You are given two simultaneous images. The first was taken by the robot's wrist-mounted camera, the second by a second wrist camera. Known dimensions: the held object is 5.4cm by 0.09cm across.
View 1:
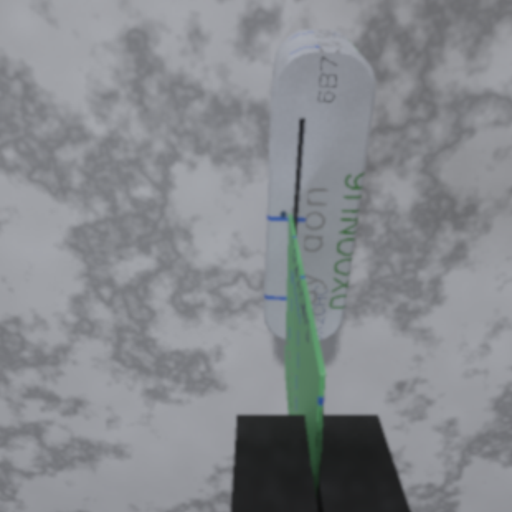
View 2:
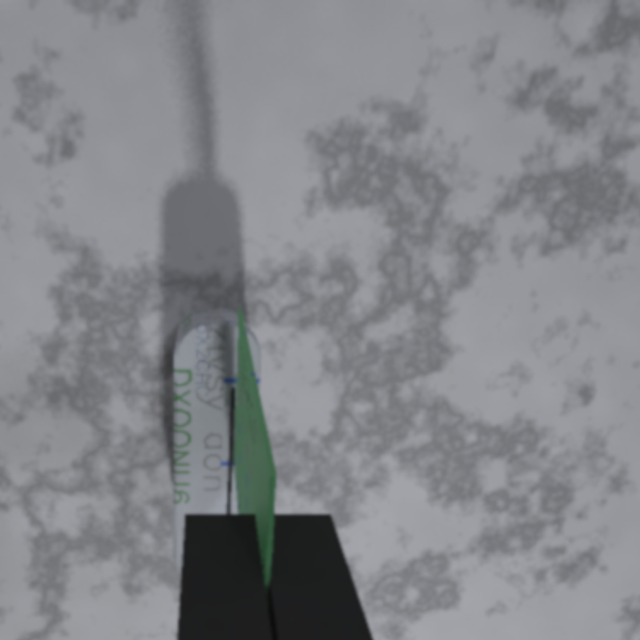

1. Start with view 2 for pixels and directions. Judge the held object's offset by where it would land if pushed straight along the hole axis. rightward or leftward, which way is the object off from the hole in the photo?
rightward
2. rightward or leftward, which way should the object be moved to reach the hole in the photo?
leftward
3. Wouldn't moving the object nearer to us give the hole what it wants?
No
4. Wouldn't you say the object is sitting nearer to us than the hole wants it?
Yes
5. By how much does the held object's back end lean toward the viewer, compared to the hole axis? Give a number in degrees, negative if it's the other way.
-8.2
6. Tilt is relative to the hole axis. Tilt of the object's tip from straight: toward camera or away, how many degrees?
Toward, 8.2°
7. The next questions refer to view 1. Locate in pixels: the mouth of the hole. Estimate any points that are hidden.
[295, 214]
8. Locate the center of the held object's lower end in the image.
[287, 298]
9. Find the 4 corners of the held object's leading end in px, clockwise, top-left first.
[288, 218], [291, 218], [287, 368], [284, 368]
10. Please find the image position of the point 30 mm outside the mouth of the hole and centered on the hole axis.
[298, 264]
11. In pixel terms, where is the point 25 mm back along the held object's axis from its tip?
[292, 336]
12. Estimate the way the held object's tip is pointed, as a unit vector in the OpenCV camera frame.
[0.00, -0.43, 0.90]
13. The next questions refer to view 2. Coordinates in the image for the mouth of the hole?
[230, 468]
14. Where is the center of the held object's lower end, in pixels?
[237, 395]
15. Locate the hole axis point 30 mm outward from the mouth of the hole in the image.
[238, 511]
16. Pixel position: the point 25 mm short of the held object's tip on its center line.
[242, 434]
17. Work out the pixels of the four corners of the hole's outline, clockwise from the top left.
[230, 389], [235, 389], [229, 540], [225, 540]
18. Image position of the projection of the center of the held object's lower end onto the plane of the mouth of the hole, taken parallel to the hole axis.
[236, 390]
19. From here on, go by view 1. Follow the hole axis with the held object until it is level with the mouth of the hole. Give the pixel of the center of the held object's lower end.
[287, 289]
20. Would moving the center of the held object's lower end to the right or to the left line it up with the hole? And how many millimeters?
3 mm right
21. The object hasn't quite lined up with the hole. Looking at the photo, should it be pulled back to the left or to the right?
It should be pulled back to the right.
